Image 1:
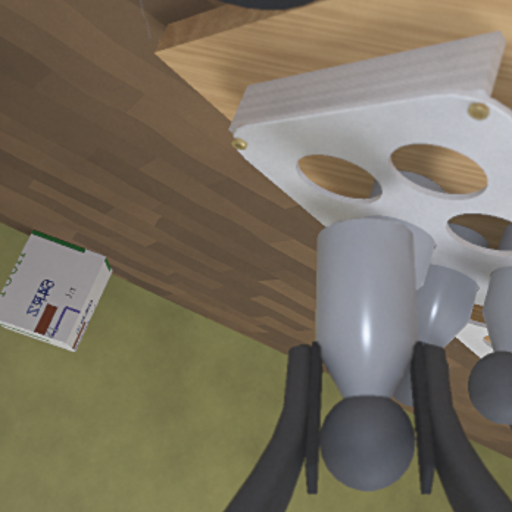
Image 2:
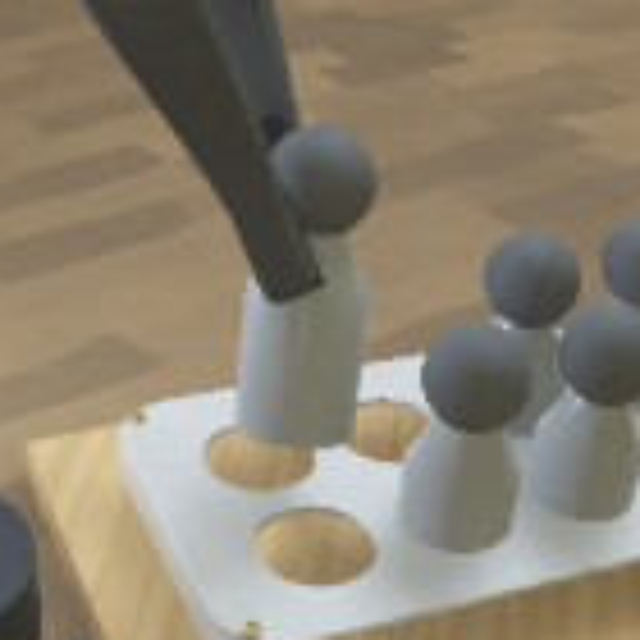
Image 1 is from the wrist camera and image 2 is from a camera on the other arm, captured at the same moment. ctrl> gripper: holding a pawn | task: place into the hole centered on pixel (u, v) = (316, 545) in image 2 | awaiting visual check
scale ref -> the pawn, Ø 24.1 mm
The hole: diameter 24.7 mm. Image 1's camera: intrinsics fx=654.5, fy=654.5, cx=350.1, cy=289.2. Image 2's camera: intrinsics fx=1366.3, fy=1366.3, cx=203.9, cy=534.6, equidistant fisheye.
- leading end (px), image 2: (293, 430)
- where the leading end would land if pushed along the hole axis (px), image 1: (385, 178)
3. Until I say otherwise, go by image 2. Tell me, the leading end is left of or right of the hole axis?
left
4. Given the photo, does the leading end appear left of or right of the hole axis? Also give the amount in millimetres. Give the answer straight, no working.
left, 6.2 mm
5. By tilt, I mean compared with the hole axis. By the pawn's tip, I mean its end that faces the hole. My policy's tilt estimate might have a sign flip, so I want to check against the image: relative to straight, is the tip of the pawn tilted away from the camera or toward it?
The tip is tilted toward the camera.
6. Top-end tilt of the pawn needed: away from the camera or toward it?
The top end needs tilting 17° toward the camera.
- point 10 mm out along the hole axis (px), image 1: (327, 212)
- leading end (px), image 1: (365, 237)
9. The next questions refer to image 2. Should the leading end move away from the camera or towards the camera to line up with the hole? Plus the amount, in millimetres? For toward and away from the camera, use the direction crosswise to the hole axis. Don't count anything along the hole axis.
towards, 14.1 mm
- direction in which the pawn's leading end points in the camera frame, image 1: [0.00, -0.94, 0.33]
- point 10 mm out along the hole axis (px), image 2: (319, 505)
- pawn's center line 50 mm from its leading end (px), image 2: (320, 180)
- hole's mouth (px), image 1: (338, 180)
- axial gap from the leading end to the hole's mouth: 17.3 mm
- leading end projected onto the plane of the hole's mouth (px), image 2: (288, 498)
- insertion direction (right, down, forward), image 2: [-0.01, 0.77, 0.64]
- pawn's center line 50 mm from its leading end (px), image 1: (367, 442)
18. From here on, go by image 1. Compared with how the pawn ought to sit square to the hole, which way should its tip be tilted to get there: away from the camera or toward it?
Toward it
